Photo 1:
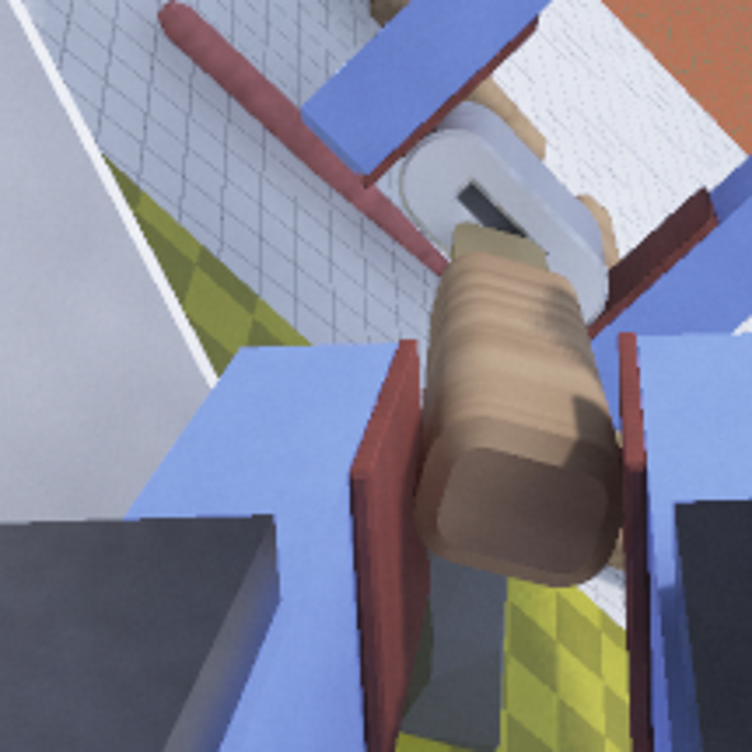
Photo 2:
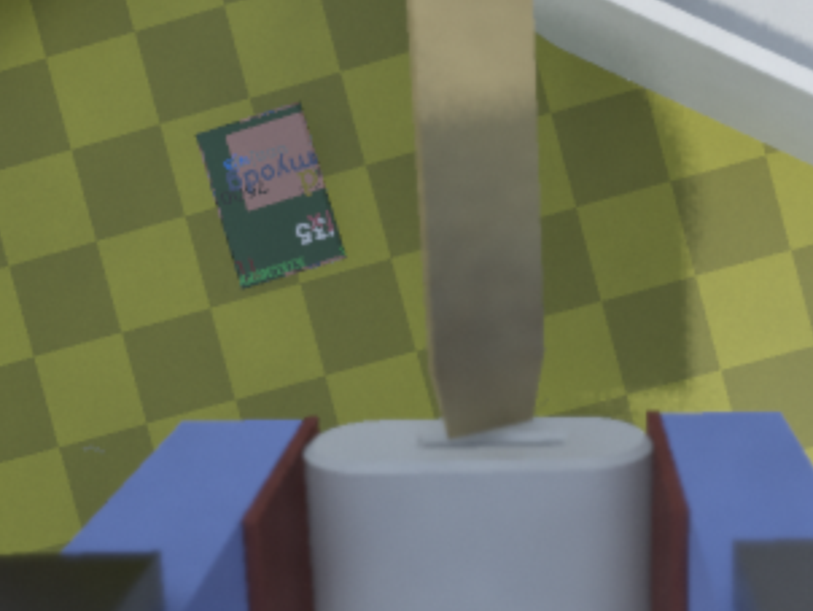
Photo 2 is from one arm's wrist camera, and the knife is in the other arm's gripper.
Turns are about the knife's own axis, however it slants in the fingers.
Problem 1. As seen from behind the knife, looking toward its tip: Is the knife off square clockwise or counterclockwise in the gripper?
clockwise
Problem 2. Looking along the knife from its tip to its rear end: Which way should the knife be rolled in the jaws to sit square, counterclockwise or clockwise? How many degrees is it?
19° clockwise
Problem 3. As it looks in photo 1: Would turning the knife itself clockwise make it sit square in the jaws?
no
